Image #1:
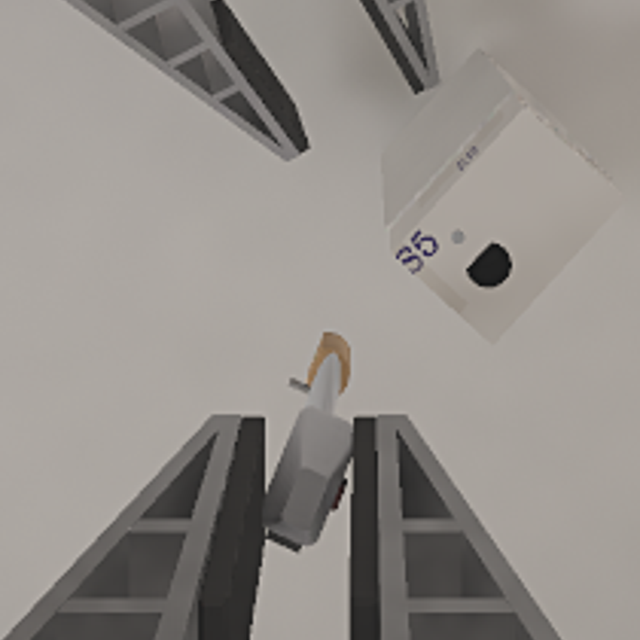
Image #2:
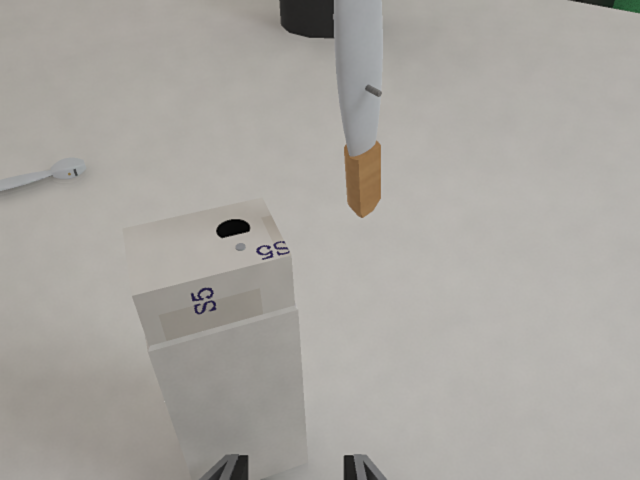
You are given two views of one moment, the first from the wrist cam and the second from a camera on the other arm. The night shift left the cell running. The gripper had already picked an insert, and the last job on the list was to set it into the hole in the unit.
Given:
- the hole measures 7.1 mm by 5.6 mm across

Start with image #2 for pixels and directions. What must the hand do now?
Swing the insert's back end 4° right and 7° away from the camera, pivoting on its tip. Twist it 19° clockwise, as seen from its back end. Shift the insert 26.7 mm left and 2.5 mm away from the camera. Then slide it straight in.
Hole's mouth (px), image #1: [488, 264]
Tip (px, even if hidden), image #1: [329, 351]
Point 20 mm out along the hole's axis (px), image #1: [502, 305]
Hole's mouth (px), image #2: [233, 229]
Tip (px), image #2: [364, 212]
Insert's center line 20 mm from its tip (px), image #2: [361, 128]
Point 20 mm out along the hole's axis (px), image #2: [220, 143]
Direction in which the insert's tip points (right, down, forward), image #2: [0.08, 0.68, 0.73]
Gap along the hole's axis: 4.4 mm
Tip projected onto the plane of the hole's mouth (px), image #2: [363, 229]
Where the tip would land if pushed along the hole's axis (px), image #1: [329, 341]
